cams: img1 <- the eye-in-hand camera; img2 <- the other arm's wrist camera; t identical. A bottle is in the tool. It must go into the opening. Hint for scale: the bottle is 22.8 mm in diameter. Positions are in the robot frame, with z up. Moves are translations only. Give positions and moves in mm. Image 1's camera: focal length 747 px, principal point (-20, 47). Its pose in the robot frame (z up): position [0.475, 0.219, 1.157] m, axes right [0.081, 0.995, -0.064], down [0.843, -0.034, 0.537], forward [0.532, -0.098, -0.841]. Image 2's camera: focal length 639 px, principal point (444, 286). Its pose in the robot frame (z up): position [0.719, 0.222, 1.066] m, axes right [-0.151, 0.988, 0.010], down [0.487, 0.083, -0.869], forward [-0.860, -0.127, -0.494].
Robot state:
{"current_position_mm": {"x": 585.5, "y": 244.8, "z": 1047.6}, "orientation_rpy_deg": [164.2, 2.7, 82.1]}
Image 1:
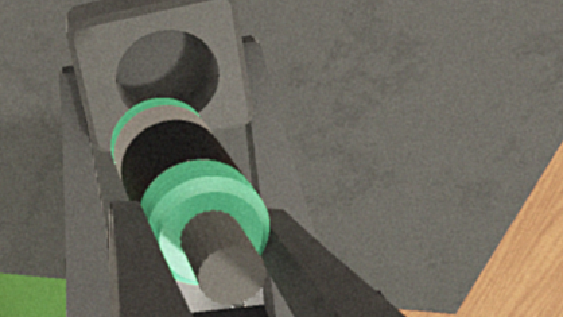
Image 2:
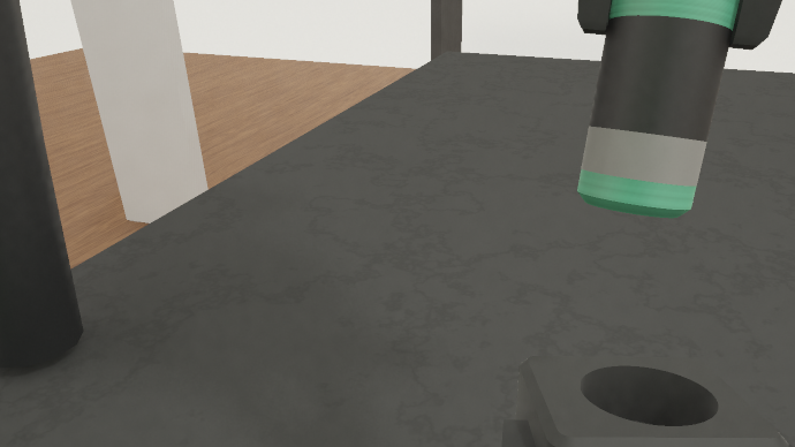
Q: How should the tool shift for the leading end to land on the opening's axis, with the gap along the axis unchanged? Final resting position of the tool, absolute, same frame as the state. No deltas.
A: {"x": 586.1, "y": 252.8, "z": 1047.8}
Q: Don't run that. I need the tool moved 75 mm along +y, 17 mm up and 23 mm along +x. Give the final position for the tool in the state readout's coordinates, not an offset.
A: {"x": 608.5, "y": 319.8, "z": 1064.6}
